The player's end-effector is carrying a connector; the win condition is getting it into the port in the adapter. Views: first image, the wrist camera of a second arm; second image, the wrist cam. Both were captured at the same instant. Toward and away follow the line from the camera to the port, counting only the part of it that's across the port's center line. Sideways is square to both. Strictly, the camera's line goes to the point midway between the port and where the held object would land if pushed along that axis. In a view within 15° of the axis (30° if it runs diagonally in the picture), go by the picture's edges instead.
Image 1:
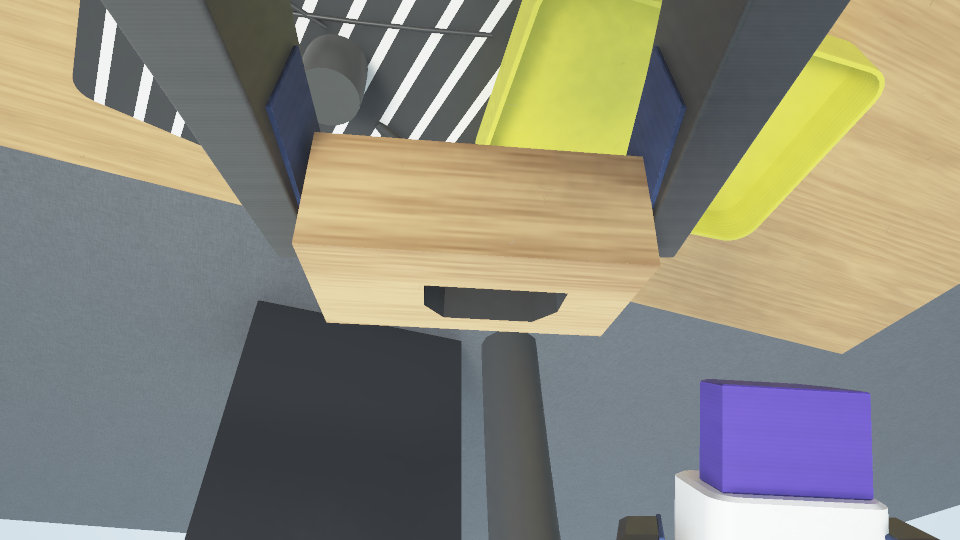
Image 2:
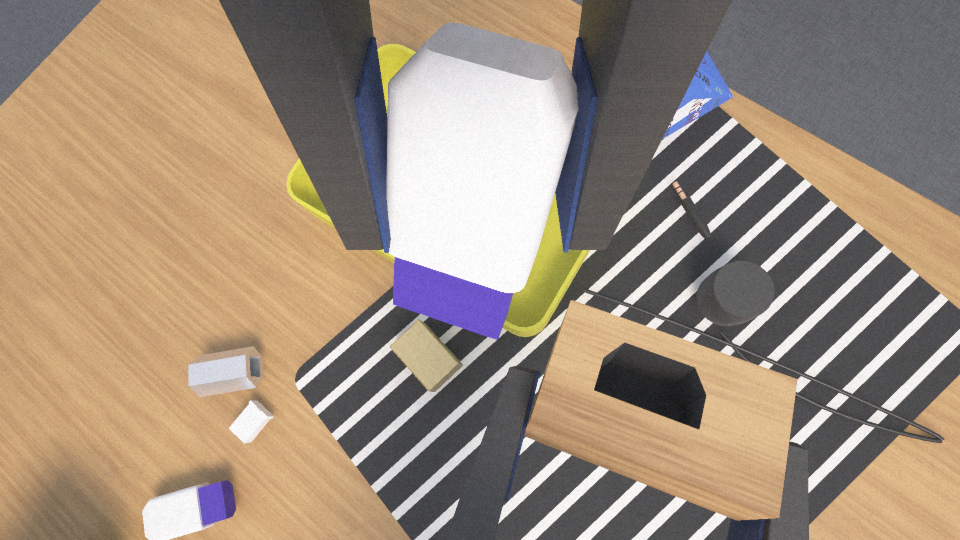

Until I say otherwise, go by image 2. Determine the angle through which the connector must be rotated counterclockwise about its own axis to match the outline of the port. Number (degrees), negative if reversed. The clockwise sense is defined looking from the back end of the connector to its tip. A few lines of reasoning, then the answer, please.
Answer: Across its tip, its midline runs from (404, 284) to (506, 318)
Matched to the port, that would run from (405, 283) to (505, 320)
So it's rolled about 2° counterclockwise
Answer: -2
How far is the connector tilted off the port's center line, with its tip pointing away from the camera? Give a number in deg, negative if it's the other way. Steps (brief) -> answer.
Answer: Tip at (454, 301)
50 mm back along its center line: (491, 73)
If it were straight, that would be at (440, 147)
The difference has a component of 103.5 px away from the camera
At about 6.04 px/mm, that's 103.5 / 6.04 = 17.1 mm
Its back end leans asin(17.1 / 50) = 20° that way, so its tip points towards the camera
Answer: -20
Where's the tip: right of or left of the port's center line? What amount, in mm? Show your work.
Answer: Tip at (454, 301), port at (652, 381)
Gap along the axis ≈ 12.3 mm
Pushed straight in, it lands at (456, 322)
Its miss has a component of 203.7 px left
Scale that way ≈ 4.54 px/mm
Offset = 203.7 / 4.54 = 44.9 mm
Answer: left, 44.9 mm
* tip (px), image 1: (772, 384)
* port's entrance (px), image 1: (492, 305)
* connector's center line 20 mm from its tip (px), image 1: (773, 514)
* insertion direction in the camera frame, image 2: [-0.01, 0.44, 0.90]
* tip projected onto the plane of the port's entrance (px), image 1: (756, 313)
